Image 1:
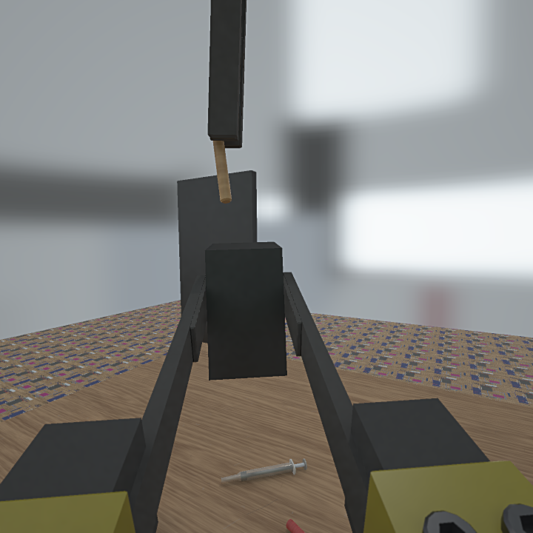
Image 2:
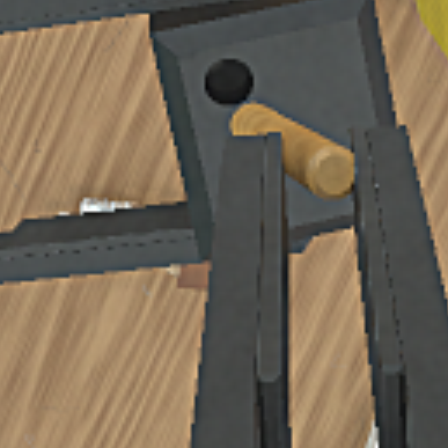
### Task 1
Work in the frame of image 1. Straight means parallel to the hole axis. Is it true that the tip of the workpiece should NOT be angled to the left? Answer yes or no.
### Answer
no

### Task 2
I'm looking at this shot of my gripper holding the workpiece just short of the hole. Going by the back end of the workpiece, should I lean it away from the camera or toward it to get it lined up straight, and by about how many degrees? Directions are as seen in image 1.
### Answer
Toward the camera, 9°

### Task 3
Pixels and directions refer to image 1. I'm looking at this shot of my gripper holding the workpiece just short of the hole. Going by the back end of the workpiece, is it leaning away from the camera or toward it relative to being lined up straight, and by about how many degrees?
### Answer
Away from the camera, 9°

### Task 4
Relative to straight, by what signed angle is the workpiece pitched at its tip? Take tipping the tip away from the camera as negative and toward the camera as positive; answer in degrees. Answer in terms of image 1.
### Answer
+9°

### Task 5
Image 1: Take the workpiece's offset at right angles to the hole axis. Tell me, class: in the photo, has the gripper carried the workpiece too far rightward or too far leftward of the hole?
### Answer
It has carried it too far rightward.

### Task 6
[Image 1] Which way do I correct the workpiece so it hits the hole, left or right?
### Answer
left

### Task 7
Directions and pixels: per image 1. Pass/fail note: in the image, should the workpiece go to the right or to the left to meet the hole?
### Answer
To the left

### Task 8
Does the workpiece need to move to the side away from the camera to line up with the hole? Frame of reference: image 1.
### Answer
No
